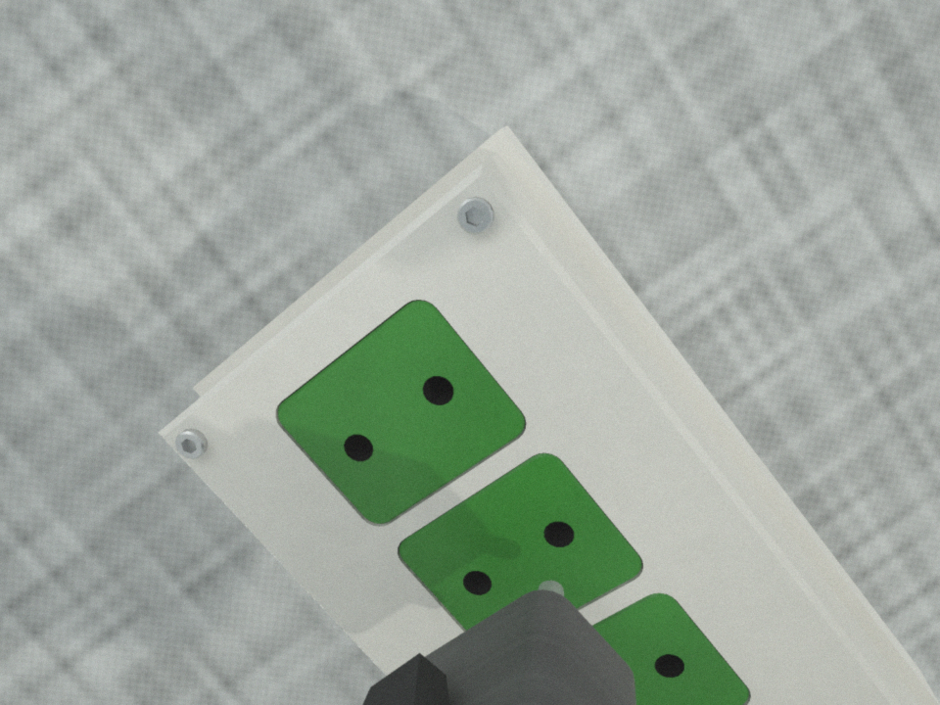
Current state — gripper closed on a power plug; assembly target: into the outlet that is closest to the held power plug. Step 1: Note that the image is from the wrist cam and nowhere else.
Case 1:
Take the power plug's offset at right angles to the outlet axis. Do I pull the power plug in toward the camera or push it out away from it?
Pull it in toward the camera, 6.1 mm.
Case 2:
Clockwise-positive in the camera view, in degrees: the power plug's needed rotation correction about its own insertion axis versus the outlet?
2°
